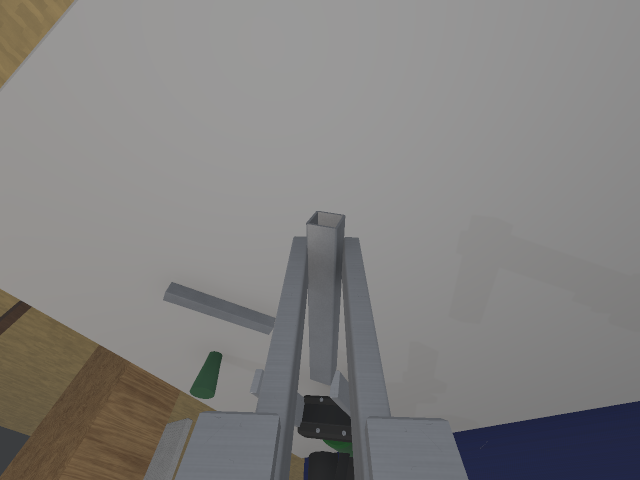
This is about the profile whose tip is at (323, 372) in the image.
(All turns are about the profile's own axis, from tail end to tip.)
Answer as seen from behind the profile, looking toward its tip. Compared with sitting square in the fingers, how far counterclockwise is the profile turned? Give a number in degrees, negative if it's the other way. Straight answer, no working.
-18
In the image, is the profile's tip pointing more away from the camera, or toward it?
away
